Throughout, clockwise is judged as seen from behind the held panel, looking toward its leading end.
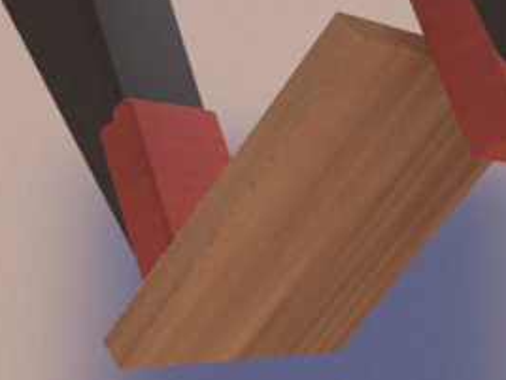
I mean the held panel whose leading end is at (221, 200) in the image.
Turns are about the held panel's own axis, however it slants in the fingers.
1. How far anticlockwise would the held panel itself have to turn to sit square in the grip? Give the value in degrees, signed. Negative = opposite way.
21

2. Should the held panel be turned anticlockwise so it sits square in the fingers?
yes
